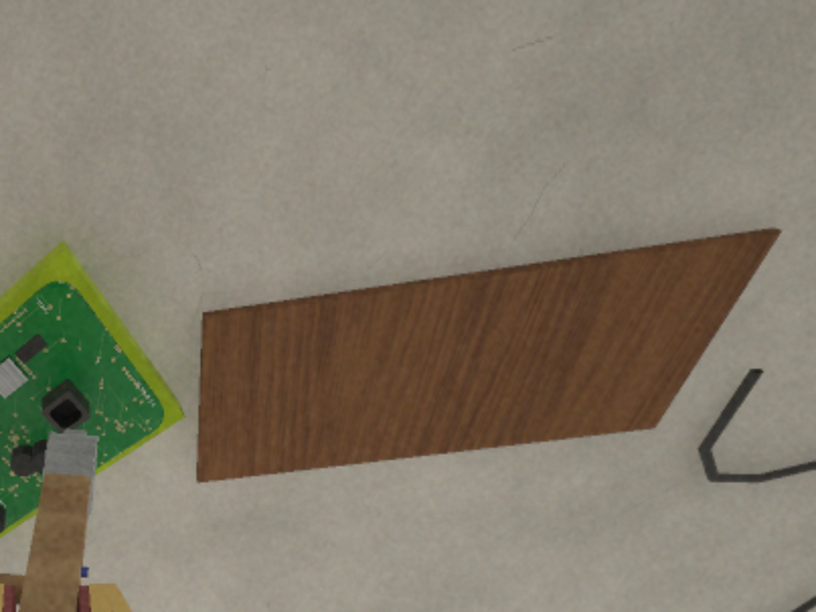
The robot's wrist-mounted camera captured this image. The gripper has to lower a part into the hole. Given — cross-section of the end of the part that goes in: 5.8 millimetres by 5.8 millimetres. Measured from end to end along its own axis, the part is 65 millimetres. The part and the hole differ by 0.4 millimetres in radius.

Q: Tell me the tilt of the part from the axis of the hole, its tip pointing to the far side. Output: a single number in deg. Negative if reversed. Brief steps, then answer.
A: Tip at [75, 439]
30 mm back along its center line: [62, 528]
If it were straight, that would be at [80, 518]
The difference has a component of 9.3 px to the far side
At about 3.86 px/mm, that's 9.3 / 3.86 = 2.4 mm
Its back end leans asin(2.4 / 30) = 5° that way, so its tip points to the near side
Answer: -5

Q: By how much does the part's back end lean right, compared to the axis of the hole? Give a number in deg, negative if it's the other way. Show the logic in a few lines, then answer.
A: Tip at [75, 439]
30 mm back along its center line: [62, 528]
If it were straight, that would be at [80, 518]
The difference has a component of 18.7 px left
At about 4.96 px/mm, that's 18.7 / 4.96 = 3.8 mm
Its back end leans asin(3.8 / 30) = 7° that way, so its tip points right
Answer: -7

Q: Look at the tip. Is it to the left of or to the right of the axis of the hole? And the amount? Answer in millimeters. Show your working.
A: Tip at [75, 439], hole at [65, 414]
Gap along the axis ≈ 10.8 mm
Pushed straight in, it lands at [73, 416]
Its miss has a component of 7.5 px right
Scale that way ≈ 4.01 px/mm
Offset = 7.5 / 4.01 = 1.9 mm
Answer: 1.9 mm right
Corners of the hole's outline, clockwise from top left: [47, 412], [68, 397], [84, 416], [63, 431]
